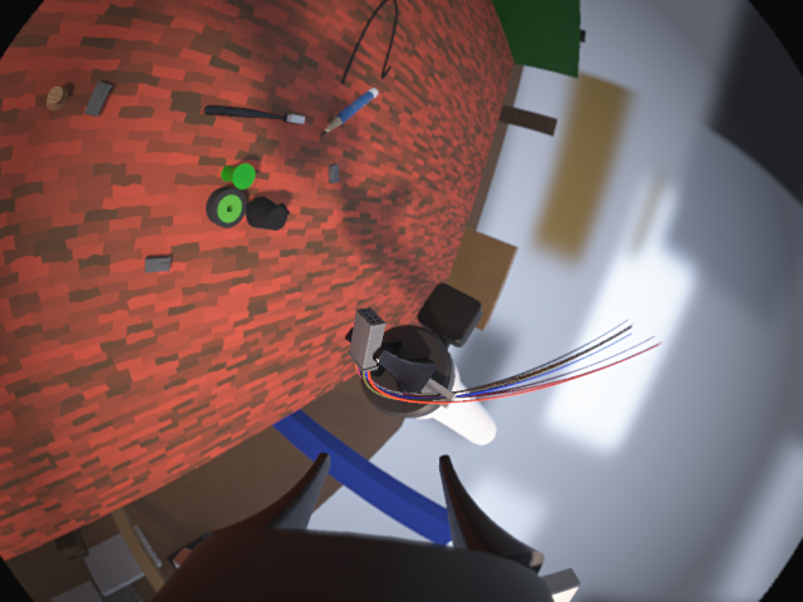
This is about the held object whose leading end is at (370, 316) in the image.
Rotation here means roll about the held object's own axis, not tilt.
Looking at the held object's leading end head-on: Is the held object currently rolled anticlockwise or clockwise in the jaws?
Clockwise
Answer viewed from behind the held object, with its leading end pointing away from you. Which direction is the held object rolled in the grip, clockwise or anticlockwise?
Anticlockwise
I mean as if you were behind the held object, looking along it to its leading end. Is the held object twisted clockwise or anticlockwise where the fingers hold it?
Anticlockwise
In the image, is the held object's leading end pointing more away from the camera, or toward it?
Toward
